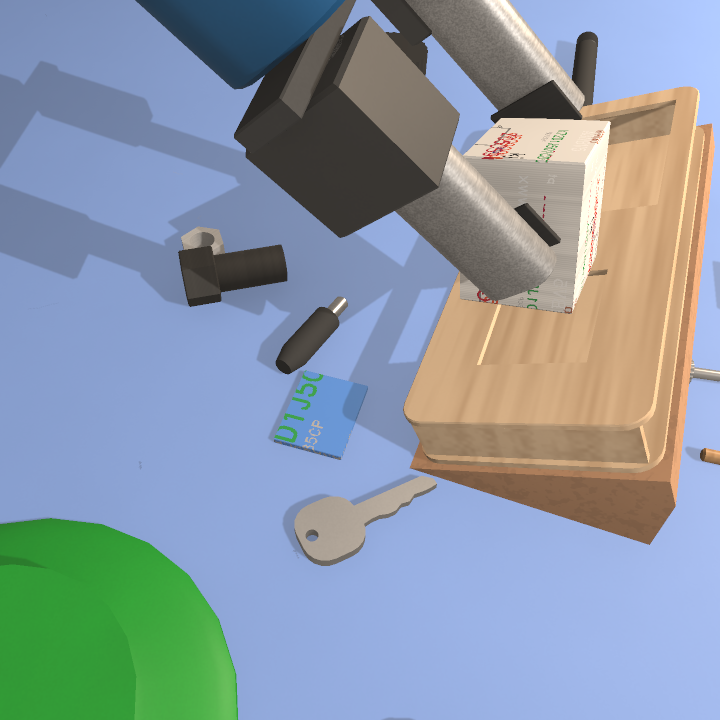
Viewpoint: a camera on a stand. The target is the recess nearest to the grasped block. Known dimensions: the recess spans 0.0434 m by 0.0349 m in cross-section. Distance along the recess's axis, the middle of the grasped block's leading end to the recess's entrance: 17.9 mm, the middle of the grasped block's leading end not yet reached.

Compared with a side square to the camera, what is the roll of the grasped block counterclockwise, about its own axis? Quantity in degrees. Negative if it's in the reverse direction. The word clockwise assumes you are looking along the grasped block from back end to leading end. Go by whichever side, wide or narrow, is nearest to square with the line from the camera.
-11.7
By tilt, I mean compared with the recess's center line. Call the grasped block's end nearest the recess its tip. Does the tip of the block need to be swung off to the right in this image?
Yes.
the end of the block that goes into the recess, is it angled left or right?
left
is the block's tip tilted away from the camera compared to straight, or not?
no
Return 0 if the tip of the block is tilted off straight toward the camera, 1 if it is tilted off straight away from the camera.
0
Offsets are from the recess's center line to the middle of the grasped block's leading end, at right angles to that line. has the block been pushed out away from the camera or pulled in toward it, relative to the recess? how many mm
pulled in toward the camera, 1.7 mm
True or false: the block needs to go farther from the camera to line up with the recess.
True
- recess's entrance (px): (543, 316)
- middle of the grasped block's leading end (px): (530, 277)
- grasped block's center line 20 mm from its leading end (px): (534, 216)
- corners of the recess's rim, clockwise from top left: (507, 278), (607, 269), (586, 362), (476, 365)
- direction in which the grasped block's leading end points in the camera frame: [0.07, 0.85, 0.52]
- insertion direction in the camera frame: [0.39, 0.70, 0.60]
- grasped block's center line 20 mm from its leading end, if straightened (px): (514, 225)
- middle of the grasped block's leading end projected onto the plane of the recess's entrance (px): (544, 319)
